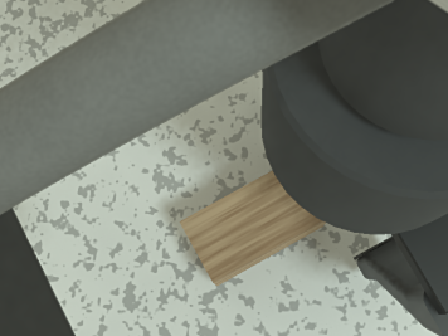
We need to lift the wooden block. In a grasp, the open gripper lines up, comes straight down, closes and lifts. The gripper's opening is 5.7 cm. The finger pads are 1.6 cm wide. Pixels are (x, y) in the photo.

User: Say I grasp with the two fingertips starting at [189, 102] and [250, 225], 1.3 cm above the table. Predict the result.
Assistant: A finger hits the wooden block on the way in.
